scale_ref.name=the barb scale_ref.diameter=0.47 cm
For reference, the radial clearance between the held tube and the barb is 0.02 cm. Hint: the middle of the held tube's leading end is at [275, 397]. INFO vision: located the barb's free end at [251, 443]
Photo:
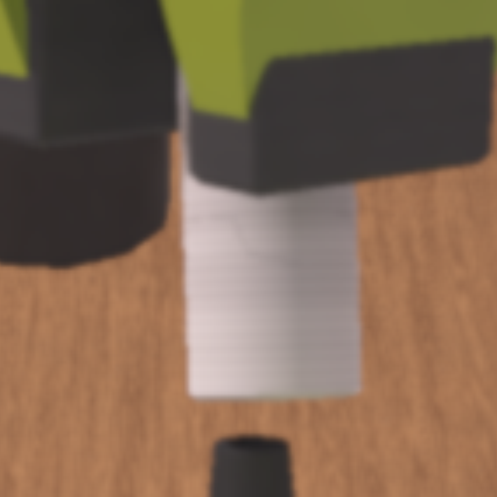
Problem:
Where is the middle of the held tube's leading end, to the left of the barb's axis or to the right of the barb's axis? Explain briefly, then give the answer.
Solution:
Leading end at [275, 397], barb at [251, 443]
Gap along the axis ≈ 2.1 mm
Pushed straight on, it lands at [275, 439]
Its miss has a component of 23.7 px to the right
Scale that way ≈ 20.93 px/mm
Offset = 23.7 / 20.93 = 1.1 mm
So: right

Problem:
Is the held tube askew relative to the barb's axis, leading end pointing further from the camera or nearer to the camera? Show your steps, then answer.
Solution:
If it were straight, the held tube would be seen about 77° from end-on
It's seen about 88° from end-on
Its rear end leans 88 - 77 = 11° further from the camera, so its leading end points nearer to the camera
So: nearer

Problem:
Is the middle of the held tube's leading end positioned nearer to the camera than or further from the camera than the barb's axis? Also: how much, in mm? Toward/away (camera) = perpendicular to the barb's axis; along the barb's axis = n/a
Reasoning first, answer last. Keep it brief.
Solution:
Leading end at [275, 397], barb at [251, 443]
Gap along the axis ≈ 2.1 mm
Pushed straight on, it lands at [275, 439]
Its miss has a component of 4.6 px further from the camera
Scale that way ≈ 5.27 px/mm
Offset = 4.6 / 5.27 = 0.9 mm
So: 0.9 mm further
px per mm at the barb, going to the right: 21.0
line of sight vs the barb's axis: 75 degrees
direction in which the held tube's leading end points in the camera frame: [0.03, 0.99, 0.10]
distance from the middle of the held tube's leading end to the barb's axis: 1.4 mm
